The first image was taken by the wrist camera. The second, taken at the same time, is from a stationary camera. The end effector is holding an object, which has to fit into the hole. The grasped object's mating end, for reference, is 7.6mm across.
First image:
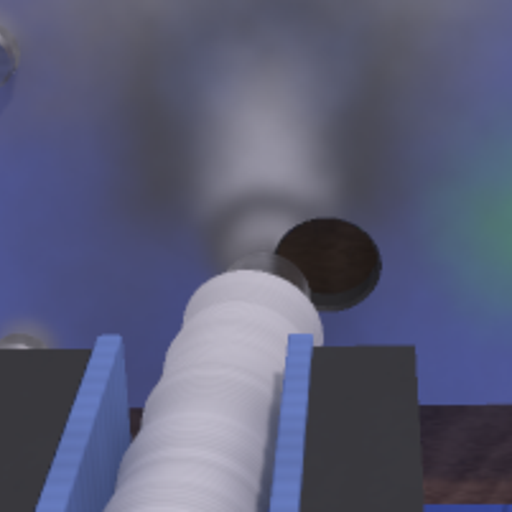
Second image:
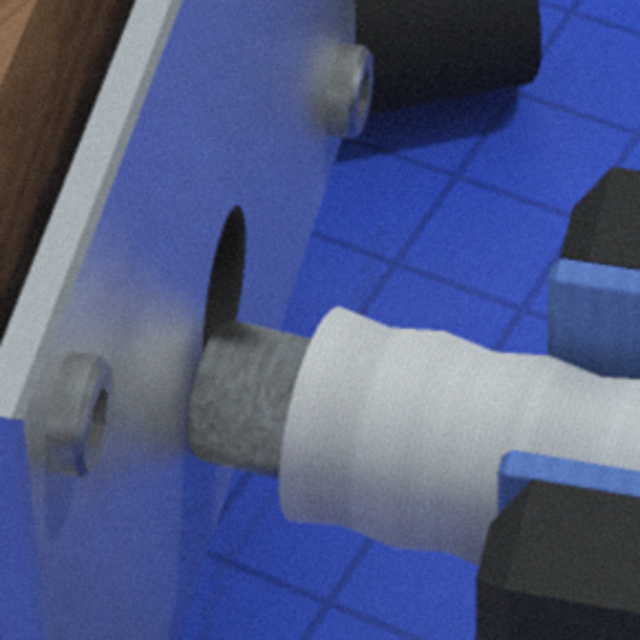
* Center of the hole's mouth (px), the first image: [326, 265]
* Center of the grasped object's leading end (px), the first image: [266, 289]
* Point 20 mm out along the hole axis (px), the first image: [315, 440]
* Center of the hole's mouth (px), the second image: [224, 291]
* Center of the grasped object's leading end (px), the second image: [212, 388]
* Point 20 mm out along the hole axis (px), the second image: [602, 354]
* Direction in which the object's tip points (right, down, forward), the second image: [-0.90, -0.19, 0.39]
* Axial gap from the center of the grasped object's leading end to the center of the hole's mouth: 0.5 mm
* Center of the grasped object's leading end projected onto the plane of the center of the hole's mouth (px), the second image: [202, 387]
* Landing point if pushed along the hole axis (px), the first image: [267, 286]
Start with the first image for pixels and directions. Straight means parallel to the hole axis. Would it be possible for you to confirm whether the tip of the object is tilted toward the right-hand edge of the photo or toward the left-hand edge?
It is tilted toward the right-hand edge.
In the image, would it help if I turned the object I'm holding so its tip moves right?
No
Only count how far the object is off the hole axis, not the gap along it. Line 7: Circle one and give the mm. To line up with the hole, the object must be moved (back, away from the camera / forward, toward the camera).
Forward, toward the camera, 2.6 mm
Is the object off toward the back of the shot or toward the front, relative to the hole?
Toward the back
